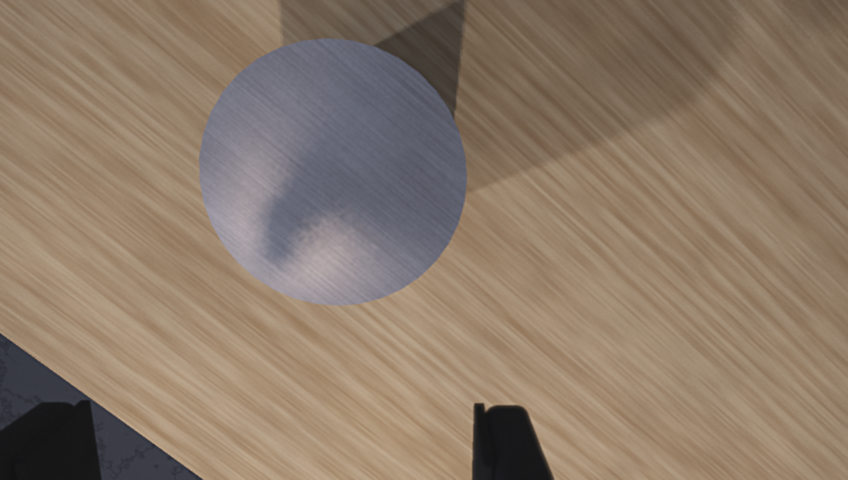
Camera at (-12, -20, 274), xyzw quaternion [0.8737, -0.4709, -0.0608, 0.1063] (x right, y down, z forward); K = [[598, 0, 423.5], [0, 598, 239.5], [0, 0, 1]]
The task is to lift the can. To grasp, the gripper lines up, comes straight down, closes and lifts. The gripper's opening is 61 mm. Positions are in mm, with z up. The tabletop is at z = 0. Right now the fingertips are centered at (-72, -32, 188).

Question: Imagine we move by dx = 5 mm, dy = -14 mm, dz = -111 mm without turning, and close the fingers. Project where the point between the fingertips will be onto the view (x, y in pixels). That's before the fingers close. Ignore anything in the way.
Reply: (400, 270)

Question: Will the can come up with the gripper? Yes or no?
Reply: No

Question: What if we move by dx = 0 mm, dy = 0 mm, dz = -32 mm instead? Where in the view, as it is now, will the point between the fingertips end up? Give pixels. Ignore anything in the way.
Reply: (319, 362)

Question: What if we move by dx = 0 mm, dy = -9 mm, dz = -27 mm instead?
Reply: (352, 395)

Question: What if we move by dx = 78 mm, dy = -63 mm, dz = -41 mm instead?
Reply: (763, 215)

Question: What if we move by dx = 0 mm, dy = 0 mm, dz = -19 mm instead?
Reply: (307, 391)

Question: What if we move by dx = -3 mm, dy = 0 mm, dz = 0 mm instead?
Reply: (276, 461)
